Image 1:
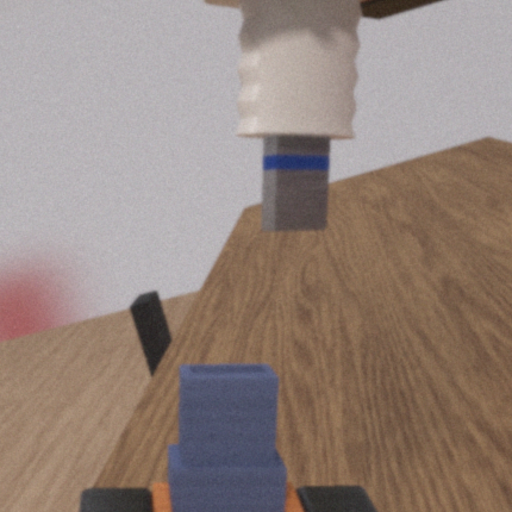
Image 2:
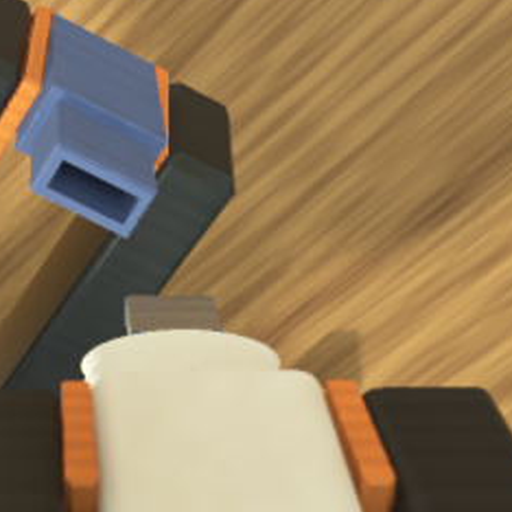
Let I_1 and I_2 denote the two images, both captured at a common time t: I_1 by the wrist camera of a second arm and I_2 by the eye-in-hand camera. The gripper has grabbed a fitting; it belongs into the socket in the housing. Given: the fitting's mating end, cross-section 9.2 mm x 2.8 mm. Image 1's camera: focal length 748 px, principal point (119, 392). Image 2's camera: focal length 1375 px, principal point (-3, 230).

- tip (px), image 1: (294, 230)
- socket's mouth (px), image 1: (227, 369)
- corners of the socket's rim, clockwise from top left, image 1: (190, 366), (261, 365), (266, 372), (192, 373)
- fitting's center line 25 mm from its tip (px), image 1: (301, 32)
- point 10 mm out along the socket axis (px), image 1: (229, 300)
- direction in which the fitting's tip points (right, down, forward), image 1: [0.02, 0.97, 0.23]
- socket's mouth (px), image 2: (93, 192)
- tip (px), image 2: (168, 306)
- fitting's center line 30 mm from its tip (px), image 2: (202, 469)
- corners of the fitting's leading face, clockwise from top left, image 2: (127, 295), (210, 295), (209, 317), (127, 317)
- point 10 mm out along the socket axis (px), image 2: (95, 232)
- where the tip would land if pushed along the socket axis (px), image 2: (157, 222)
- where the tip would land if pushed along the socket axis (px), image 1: (286, 368)
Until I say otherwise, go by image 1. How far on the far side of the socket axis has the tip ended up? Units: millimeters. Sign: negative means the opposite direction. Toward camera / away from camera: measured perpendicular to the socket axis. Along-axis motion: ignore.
2
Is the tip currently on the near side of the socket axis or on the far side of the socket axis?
far side
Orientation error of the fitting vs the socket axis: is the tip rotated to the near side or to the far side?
near side
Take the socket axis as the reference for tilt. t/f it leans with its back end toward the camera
false
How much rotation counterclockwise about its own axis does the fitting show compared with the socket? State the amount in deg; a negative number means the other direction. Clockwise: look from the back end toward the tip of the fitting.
29
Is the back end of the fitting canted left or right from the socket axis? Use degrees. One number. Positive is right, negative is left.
-1
